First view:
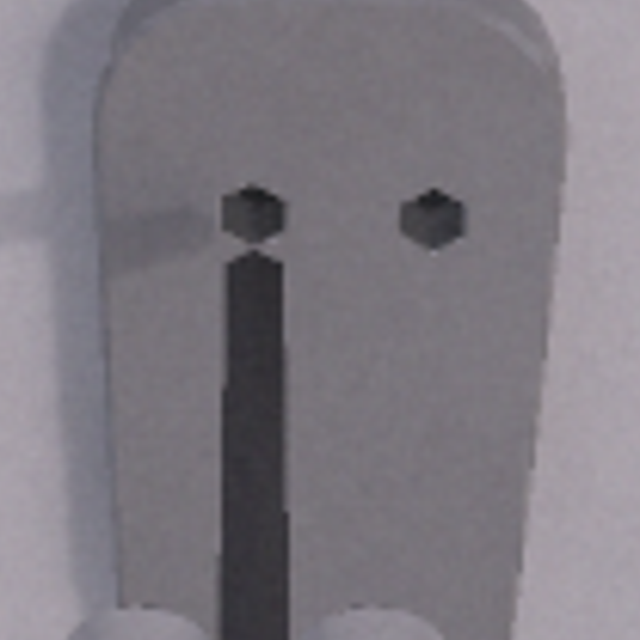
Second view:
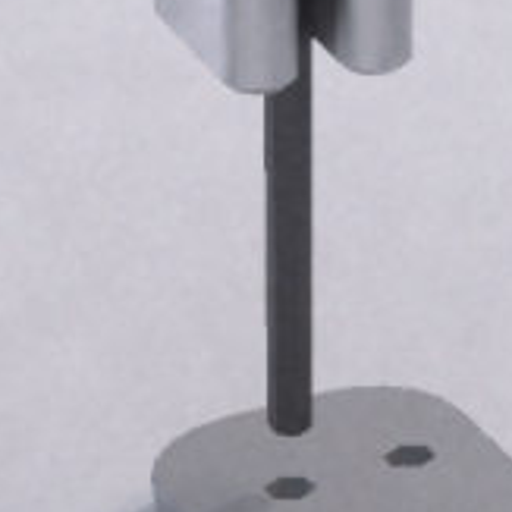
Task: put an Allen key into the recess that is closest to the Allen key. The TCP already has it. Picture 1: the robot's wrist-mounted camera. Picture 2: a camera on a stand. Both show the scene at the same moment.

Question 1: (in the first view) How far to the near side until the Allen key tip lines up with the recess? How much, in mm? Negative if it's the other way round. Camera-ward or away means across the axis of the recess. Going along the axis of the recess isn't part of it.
0
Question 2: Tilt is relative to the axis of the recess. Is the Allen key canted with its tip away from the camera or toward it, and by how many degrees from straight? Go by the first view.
Tip toward the camera, 4°
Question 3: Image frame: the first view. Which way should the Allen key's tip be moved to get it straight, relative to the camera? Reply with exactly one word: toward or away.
away
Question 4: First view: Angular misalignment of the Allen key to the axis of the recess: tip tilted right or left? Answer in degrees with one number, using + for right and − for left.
-4
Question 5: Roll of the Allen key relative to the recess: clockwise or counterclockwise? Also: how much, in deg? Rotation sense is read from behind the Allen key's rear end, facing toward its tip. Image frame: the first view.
Hard to tell from this view: probably between 20 degrees clockwise and 8 degrees counterclockwise. A closer look or another angle would help.
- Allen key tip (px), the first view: [254, 272]
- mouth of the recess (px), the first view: [252, 216]
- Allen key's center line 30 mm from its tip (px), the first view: [254, 616]
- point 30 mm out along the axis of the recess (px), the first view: [221, 506]
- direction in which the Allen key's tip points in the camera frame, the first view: [0.00, -0.50, 0.87]
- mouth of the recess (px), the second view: [290, 486]
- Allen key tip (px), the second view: [290, 427]
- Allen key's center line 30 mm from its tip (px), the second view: [288, 136]
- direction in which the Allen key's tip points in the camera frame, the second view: [-0.05, 0.82, 0.57]
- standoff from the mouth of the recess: 6 mm
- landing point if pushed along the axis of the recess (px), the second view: [296, 486]
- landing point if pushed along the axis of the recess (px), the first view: [259, 219]
